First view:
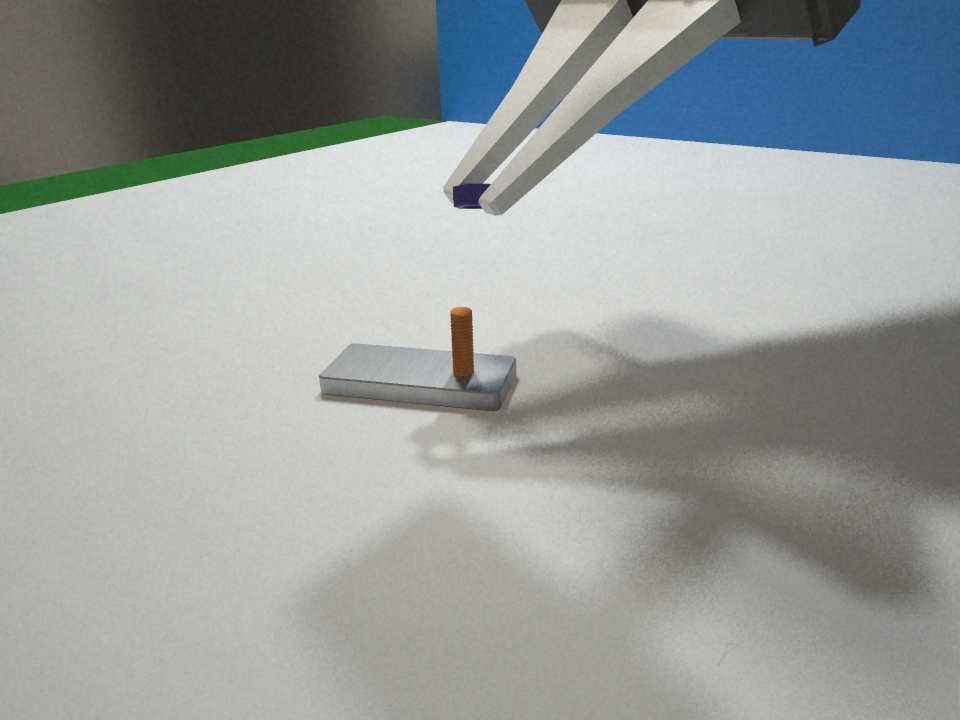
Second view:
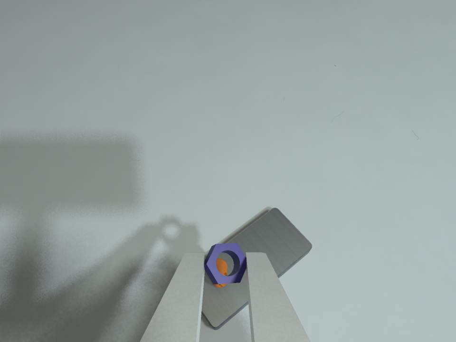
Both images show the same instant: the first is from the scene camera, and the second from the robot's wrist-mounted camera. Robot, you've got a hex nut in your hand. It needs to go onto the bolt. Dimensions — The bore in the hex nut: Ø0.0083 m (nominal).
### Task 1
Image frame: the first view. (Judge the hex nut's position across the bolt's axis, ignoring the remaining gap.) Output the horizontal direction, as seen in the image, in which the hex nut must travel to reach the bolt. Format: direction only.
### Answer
left

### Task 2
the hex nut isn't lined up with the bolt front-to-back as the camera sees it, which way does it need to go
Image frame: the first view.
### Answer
forward, toward the camera

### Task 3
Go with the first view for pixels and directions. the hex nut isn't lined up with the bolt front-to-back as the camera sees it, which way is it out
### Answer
back, away from the camera

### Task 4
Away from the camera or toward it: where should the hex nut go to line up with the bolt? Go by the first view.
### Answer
Toward it

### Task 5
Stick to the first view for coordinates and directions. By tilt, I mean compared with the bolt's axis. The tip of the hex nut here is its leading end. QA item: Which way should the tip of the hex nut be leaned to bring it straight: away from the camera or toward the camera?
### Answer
The tip should be leaned 21° away from the camera.

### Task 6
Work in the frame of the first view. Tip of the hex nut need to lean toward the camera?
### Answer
No
